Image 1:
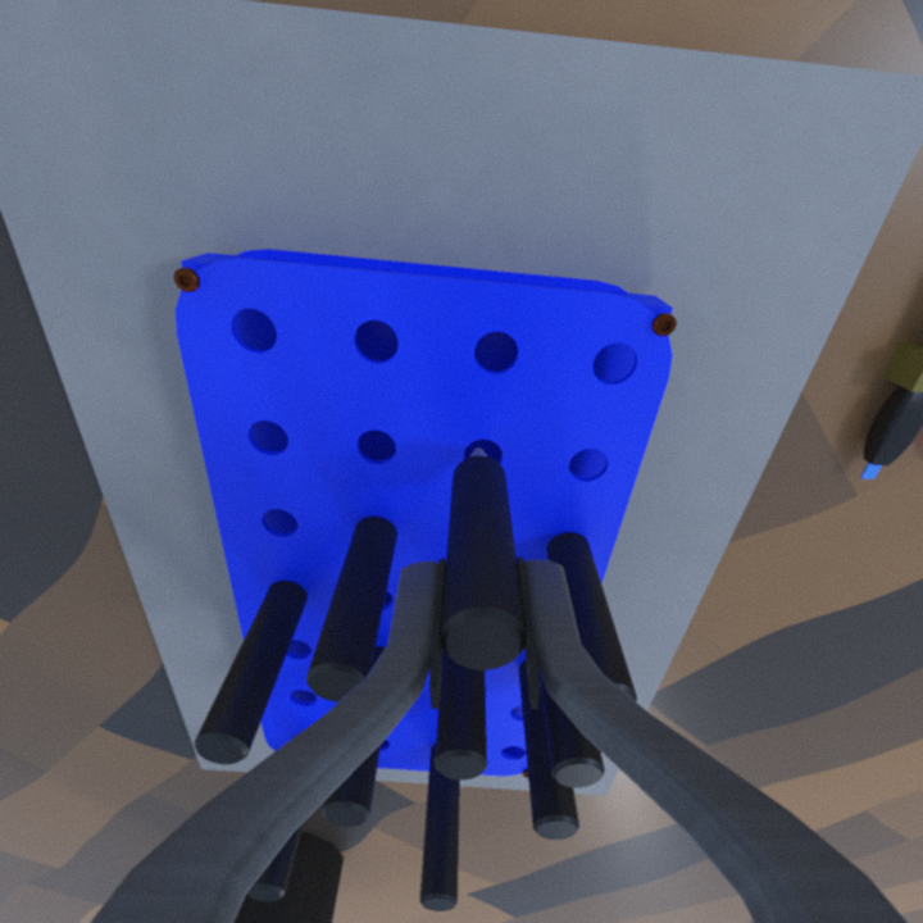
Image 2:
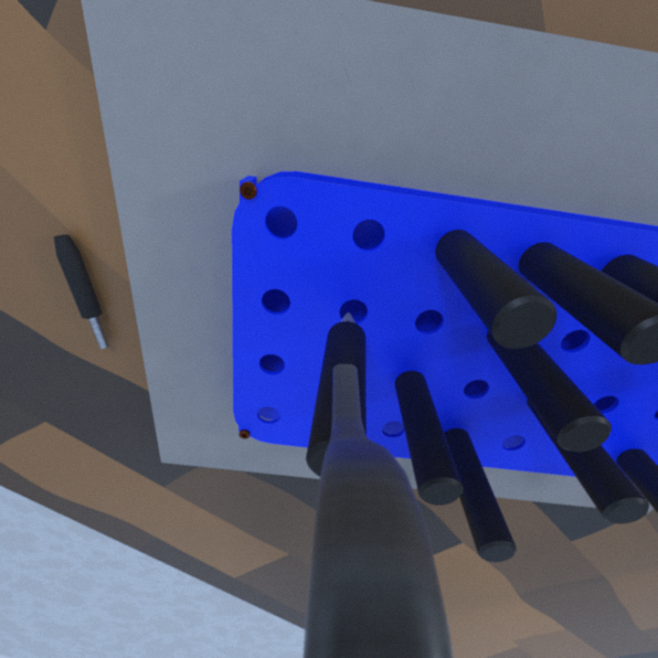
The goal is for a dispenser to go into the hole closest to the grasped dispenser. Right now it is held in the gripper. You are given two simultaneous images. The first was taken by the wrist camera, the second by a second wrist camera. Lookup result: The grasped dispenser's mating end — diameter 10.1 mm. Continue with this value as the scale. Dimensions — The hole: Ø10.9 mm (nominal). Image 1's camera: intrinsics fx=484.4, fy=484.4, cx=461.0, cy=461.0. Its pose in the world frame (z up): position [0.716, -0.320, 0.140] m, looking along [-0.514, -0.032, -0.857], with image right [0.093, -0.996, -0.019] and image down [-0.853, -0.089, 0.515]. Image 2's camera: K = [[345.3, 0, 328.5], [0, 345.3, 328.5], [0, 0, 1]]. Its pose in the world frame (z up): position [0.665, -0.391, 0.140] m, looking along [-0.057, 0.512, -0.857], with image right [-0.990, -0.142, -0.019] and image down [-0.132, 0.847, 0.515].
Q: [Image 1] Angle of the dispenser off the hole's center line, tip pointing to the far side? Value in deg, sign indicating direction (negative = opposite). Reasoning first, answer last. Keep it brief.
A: If it were straight, the dispenser would be seen about 30° from end-on
It's seen about 26° from end-on
Its tail end leans 30 - 26 = 4° to the near side, so its tip points to the far side
Answer: 4
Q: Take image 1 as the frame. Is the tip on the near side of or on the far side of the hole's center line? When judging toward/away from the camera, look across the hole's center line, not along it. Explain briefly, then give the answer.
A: Image 1: tip at (478,451), hole at (483,456)
Image 2: tip at (348,315), hole at (353,312)
Let g be the gap along the axis, d the offset away from image 1's camera, and s the offset to the right in image 1
s ≈ -1.2 mm
In image 1 it looks -1.5 mm out along the axis: 0.51 g + 0.86 d + 0.01 s = -1.5
In image 2 it looks -2.0 mm across the axis (right is positive): 0.99 d + 0.12 s = -2.0
Solving: g = 0.2 mm, d = -1.9 mm
Answer: Near side
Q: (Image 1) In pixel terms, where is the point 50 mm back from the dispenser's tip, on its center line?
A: (481,570)
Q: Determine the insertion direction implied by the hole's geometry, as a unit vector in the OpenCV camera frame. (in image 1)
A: [0.02, -0.51, 0.86]
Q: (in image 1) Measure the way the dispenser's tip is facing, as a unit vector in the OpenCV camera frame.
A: [0.02, -0.45, 0.89]
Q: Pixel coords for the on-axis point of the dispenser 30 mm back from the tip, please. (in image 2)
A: (344,362)
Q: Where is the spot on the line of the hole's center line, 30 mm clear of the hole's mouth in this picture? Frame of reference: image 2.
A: (357,359)
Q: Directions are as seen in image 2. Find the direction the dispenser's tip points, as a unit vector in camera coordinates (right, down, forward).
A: [0.09, -0.51, 0.85]
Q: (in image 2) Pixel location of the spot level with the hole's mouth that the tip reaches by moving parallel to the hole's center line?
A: (348,315)
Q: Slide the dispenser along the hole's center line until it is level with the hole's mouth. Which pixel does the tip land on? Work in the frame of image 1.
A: (478,450)
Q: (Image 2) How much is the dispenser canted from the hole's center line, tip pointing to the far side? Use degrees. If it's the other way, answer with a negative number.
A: 0
